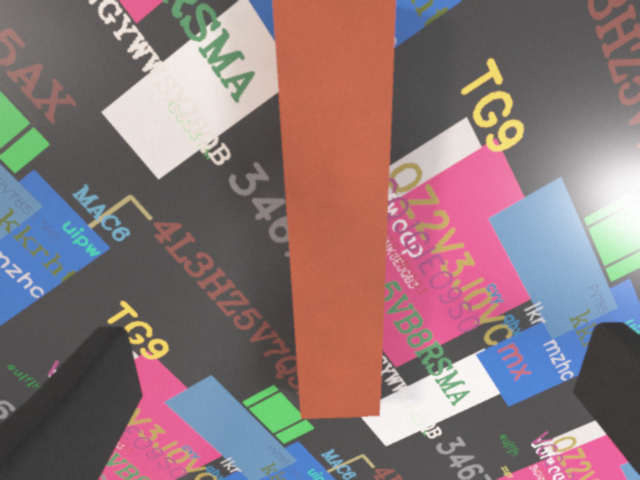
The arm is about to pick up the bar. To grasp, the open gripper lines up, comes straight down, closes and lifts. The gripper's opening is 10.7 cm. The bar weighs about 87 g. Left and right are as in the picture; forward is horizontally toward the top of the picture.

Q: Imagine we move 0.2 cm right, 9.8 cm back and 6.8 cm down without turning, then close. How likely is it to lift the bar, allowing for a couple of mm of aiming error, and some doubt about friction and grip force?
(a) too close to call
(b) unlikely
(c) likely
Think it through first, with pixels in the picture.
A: Open fingertips: (234, 428) and (451, 426)
Their height above the table: 0.7 cm
Way in: clear.
Between the pads: nothing. They close 0.6 cm to the side of it.
Answer: b
